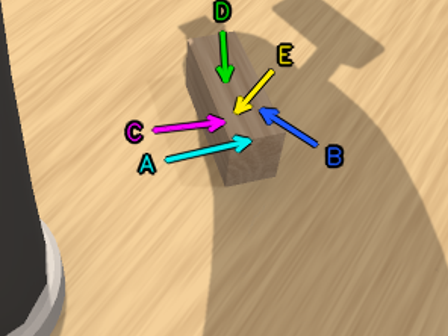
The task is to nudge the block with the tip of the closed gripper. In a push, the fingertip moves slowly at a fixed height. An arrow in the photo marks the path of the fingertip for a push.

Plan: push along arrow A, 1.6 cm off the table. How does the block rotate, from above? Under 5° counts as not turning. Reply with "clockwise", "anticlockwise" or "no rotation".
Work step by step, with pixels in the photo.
The push goes from (167, 159) to (248, 141).
In the photo, it goes mostly right.
The center of mass is at (230, 105). Projected to the push's height, it's at (229, 110).
The push's line passes below the center of mass.
Pushing right, below the center of mass, turns it counterclockwise.
Answer: anticlockwise
